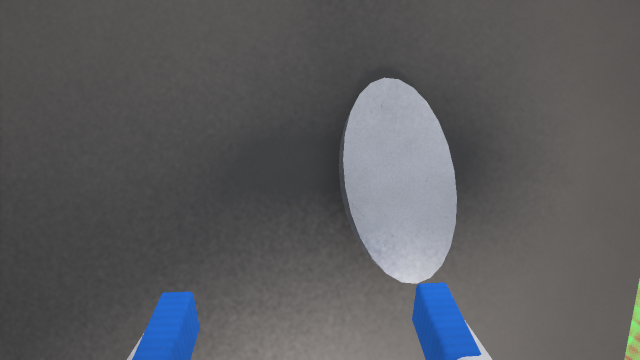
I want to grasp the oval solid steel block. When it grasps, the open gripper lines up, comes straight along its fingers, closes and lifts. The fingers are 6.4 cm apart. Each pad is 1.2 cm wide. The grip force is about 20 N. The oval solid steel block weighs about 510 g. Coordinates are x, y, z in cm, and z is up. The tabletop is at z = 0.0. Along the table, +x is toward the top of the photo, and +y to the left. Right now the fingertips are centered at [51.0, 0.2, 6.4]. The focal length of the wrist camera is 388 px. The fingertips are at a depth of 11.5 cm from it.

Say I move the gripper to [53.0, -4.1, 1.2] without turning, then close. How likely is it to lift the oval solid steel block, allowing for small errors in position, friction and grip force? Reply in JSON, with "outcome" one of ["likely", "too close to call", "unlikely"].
{"outcome": "likely"}
